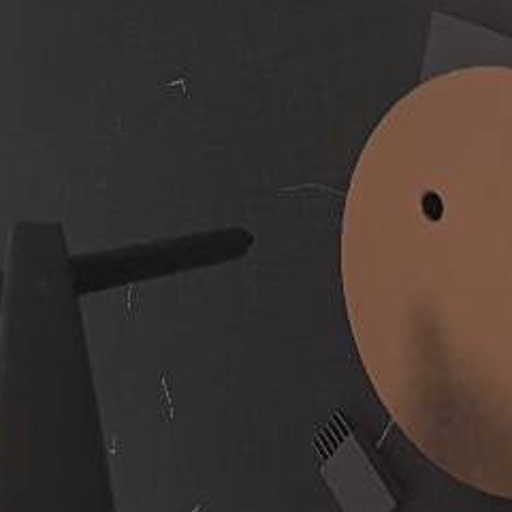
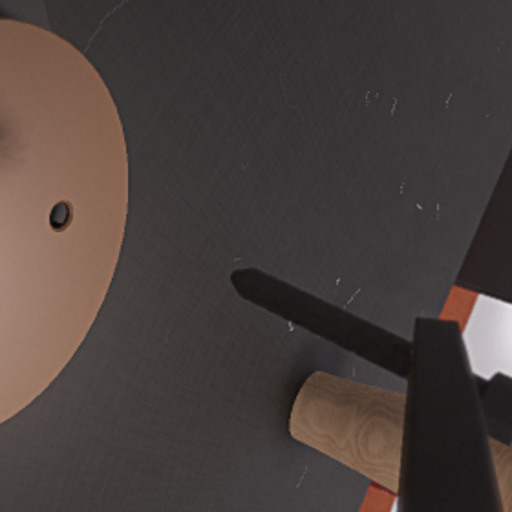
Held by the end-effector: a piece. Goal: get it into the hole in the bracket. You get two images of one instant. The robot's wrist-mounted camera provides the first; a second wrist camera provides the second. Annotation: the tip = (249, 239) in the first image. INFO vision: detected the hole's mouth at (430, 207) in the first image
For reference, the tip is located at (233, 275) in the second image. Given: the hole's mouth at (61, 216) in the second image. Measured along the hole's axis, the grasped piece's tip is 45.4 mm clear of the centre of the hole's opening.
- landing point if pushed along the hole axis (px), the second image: (60, 220)

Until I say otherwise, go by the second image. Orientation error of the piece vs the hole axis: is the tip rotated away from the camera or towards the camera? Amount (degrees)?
away, 1°
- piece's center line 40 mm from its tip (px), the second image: (447, 380)

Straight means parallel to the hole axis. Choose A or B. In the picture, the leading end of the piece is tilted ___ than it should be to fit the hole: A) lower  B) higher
B

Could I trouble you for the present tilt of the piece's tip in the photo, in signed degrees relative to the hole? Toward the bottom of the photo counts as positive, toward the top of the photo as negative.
-6°
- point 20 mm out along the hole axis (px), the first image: (360, 220)
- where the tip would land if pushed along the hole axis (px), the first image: (433, 205)
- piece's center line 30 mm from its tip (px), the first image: (81, 274)

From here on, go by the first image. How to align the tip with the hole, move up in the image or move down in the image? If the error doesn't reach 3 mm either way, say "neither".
neither

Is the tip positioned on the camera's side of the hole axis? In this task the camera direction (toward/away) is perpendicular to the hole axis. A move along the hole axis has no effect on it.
yes

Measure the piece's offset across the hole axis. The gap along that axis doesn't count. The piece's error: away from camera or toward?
Toward the camera.
